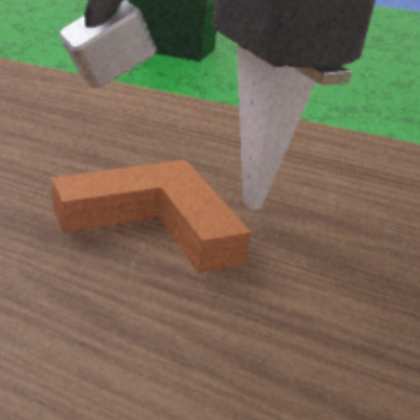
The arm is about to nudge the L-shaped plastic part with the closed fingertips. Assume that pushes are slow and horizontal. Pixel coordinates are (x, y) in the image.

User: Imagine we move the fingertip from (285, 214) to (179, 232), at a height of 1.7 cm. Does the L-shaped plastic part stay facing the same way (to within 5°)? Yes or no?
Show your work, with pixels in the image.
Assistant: In the image, it goes mostly left.
The center of mass is at (154, 205). Projected to the push's height, it's at (155, 196).
The push's line passes below the center of mass.
Pushing left, below the center of mass, turns it clockwise.
Answer: No
